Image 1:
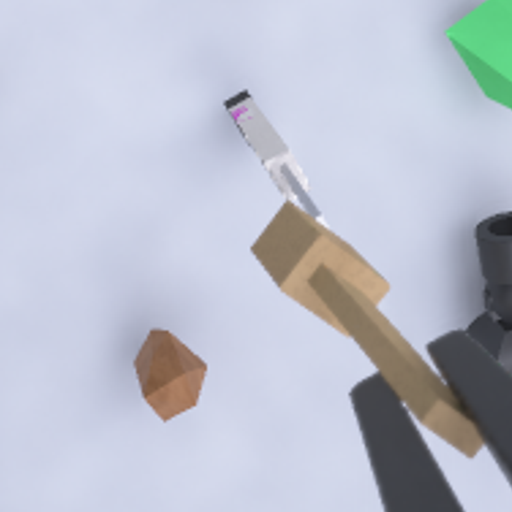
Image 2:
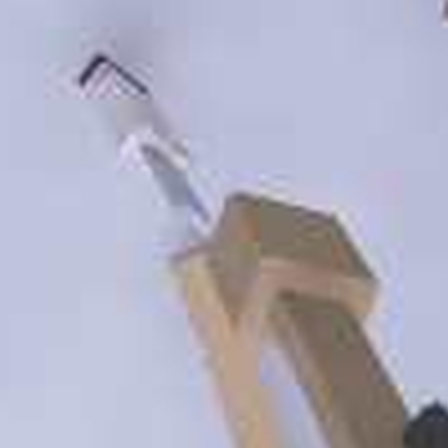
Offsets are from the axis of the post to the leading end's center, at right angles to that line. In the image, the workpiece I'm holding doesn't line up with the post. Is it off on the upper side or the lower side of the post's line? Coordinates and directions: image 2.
upper
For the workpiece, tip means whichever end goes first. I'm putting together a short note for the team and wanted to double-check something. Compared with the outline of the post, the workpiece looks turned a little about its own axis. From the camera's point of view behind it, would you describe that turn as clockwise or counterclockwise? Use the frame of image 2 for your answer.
Counterclockwise
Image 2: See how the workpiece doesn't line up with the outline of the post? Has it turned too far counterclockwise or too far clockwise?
counterclockwise
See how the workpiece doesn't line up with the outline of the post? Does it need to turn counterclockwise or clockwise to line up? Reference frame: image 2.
clockwise
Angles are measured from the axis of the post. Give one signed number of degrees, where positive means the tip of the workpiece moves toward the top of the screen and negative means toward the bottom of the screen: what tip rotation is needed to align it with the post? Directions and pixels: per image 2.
-5
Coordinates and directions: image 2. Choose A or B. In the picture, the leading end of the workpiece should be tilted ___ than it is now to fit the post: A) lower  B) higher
A
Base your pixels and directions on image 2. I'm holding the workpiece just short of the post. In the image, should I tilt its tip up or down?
Down
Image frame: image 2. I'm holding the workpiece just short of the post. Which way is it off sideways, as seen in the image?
Right.
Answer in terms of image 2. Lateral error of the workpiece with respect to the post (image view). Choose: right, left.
Right
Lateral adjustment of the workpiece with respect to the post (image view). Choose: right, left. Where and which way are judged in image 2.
Left
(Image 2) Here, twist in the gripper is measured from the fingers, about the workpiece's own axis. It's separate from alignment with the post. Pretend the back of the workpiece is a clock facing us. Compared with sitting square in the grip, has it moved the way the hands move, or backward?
It has moved backward, 23°.
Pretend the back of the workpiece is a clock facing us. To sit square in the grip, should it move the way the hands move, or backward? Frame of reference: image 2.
It should move the way the hands move, 23°.
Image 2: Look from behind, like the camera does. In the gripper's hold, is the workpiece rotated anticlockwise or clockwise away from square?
It's rotated anticlockwise by 23 degrees.
